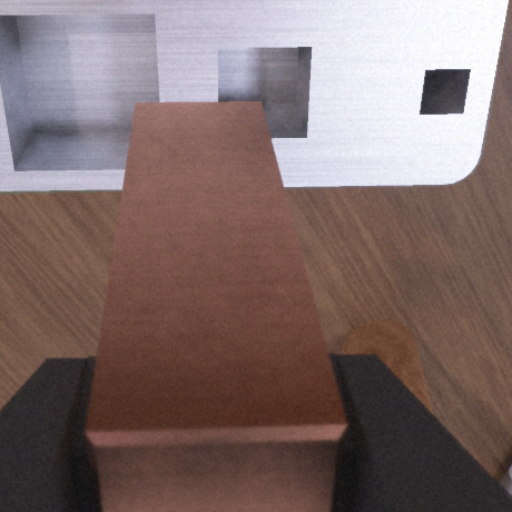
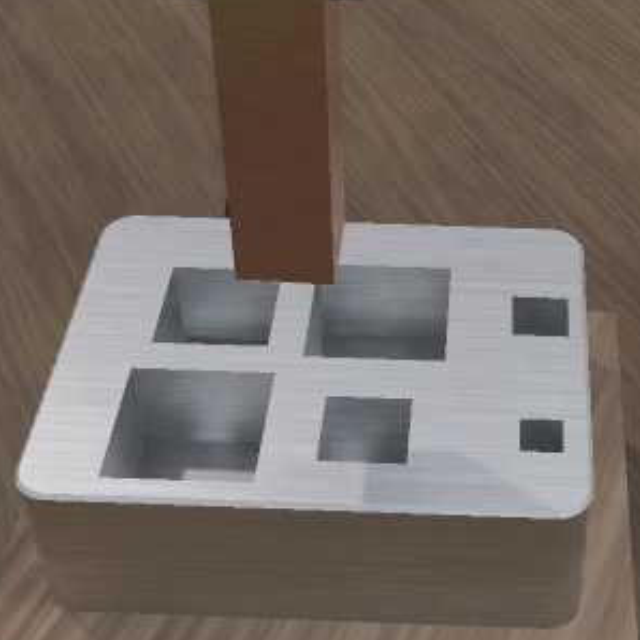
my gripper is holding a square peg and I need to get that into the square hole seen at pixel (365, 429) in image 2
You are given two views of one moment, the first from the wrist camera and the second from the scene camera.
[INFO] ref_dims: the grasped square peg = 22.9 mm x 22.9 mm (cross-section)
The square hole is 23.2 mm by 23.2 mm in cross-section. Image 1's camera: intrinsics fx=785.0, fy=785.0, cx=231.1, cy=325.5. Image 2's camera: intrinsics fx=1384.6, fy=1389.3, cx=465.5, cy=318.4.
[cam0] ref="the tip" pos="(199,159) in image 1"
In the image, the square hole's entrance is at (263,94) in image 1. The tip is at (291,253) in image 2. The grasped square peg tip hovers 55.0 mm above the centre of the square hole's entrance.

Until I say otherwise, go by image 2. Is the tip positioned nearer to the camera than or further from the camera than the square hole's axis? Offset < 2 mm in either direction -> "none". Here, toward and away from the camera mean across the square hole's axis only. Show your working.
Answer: Image 2: tip at (291,253), square hole at (365,429)
Image 1: tip at (199,159), square hole at (263,94)
Let g be the gap along the axis, d the offset away from image 2's camera, and s the offset to the right in image 2
s ≈ -15.1 mm
In image 2 it looks 42.6 mm out along the axis: 0.68 g + 0.73 d + 0.02 s = 42.6
In image 1 it looks 8.9 mm out along the axis: 0.31 g - 0.95 d + 0.07 s = 8.9
Solving: g = 55.1 mm, d = 7.5 mm
=> Further
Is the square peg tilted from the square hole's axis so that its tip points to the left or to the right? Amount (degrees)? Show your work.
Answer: Tip at (291,253)
50 mm back along its center line: (280,72)
If it were straight, that would be at (275,72)
The difference has a component of 5.0 px to the right
At about 4.71 px/mm, that's 5.0 / 4.71 = 1.1 mm
Its rear end leans asin(1.1 / 50) = 1° that way, so its tip points to the left
=> Left, 1°
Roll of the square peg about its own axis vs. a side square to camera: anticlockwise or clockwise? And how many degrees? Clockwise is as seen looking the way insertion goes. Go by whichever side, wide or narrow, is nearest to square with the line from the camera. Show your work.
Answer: Across its tip, its midline runs from (247,250) to (336,255)
Square to the camera, that would run from (247,255) to (336,250)
So it's rolled about 10° clockwise
=> Clockwise, 10°
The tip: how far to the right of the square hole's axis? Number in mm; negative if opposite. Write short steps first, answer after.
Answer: Tip at (291,253), square hole at (365,429)
Gap along the axis ≈ 55.0 mm
Pushed straight in, it lands at (306,413)
Its miss has a component of 57.7 px to the left
Scale that way ≈ 3.81 px/mm
Offset = 57.7 / 3.81 = 15.1 mm
=> -15.1
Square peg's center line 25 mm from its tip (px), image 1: (202,217)
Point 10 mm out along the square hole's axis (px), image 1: (266,107)
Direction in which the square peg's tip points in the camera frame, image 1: [-0.05, -0.56, 0.83]
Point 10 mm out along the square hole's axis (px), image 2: (364,402)
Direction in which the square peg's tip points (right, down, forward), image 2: [-0.04, 0.74, 0.67]
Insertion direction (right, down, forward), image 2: [-0.01, 0.74, 0.67]
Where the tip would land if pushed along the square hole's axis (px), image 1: (199,75)
